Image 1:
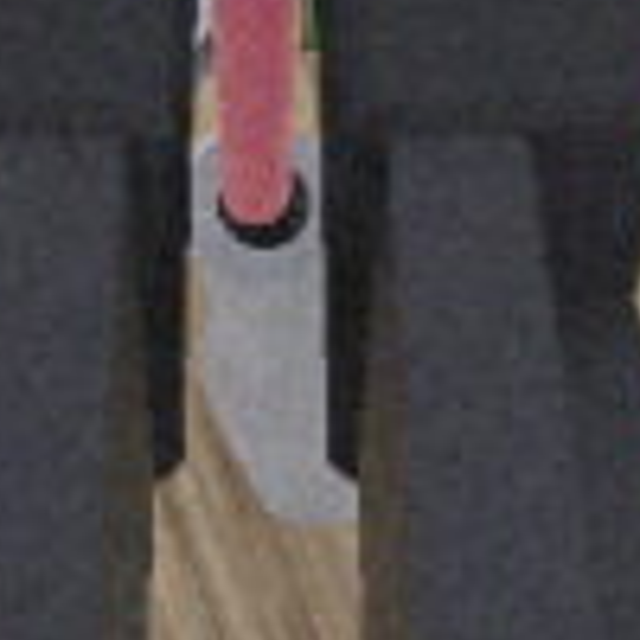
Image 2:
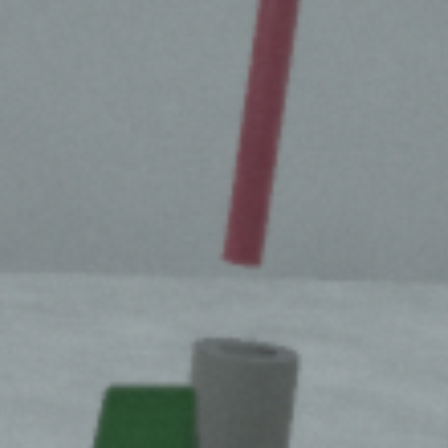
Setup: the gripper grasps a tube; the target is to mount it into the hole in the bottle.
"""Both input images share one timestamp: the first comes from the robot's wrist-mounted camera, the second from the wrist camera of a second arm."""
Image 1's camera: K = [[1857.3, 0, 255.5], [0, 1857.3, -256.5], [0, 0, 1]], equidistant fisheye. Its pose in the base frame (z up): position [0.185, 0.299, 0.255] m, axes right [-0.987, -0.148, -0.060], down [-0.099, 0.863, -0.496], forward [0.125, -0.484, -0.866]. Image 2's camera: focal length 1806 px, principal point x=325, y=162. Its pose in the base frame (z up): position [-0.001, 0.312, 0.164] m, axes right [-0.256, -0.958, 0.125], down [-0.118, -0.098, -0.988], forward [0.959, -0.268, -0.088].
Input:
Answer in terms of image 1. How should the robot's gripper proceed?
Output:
Tilt the tube's rear end 3.3° left, pivoting on its lower end. Shift the tube 1.9 mm away from the camera. Then push it straight in.
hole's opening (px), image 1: x=264, y=203
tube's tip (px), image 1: x=256, y=191
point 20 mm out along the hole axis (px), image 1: x=246, y=119
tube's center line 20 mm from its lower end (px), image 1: x=256, y=97
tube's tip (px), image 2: x=241, y=261
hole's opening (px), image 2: x=247, y=350
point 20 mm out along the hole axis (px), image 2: x=268, y=178
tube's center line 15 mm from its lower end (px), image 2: x=260, y=132
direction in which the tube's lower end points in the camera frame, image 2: [-0.15, 0.98, 0.14]
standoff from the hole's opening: 10.2 mm
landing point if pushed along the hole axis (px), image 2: x=231, y=349
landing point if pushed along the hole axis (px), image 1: x=264, y=229

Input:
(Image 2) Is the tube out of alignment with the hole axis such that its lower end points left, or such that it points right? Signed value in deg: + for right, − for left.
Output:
-1.2

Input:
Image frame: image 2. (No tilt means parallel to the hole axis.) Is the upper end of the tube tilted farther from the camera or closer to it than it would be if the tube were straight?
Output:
closer

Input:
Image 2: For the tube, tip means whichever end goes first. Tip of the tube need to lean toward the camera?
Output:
Yes
